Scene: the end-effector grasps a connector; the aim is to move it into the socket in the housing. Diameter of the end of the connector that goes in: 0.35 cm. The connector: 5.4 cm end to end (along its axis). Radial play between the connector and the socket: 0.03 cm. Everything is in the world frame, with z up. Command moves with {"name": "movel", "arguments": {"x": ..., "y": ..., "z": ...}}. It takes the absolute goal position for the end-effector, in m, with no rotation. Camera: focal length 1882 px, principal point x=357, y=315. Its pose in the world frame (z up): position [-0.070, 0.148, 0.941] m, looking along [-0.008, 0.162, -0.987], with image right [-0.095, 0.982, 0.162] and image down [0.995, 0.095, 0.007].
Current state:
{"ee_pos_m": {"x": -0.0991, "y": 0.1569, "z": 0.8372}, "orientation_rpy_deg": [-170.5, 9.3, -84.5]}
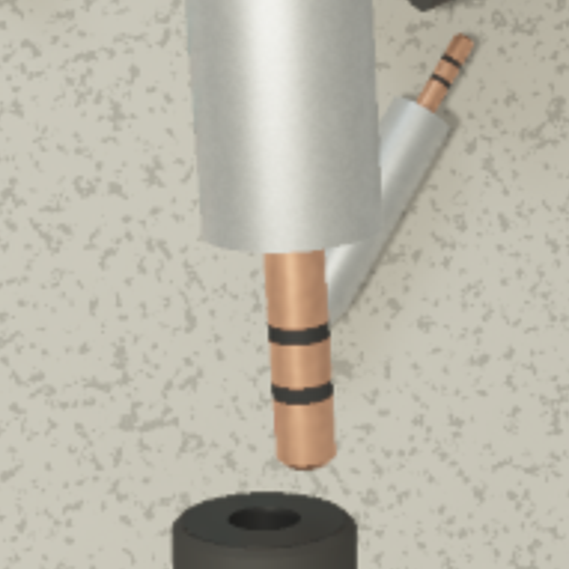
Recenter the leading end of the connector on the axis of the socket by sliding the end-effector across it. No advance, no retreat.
{"name": "movel", "arguments": {"x": -0.0984, "y": 0.1542, "z": 0.8388}}

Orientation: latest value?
[-170.5, 9.3, -84.5]
